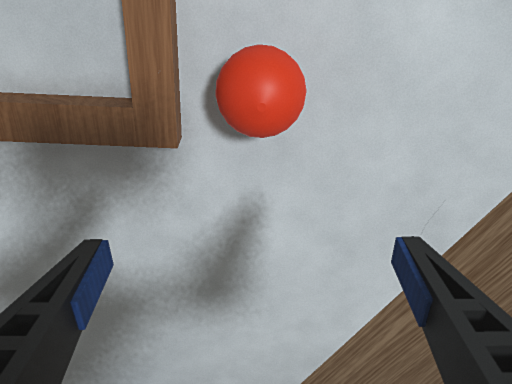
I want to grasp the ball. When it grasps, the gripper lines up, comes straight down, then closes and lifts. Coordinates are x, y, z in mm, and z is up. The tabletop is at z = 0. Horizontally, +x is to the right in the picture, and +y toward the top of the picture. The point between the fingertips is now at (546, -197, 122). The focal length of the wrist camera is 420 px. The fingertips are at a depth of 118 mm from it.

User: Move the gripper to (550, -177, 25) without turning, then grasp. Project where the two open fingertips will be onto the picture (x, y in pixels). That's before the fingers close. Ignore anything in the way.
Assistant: (174, 85) and (347, 83)

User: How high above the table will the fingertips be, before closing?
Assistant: 25 mm

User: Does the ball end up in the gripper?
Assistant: Yes.

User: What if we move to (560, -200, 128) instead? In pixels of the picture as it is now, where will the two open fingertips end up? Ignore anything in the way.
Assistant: (157, 272) and (446, 270)
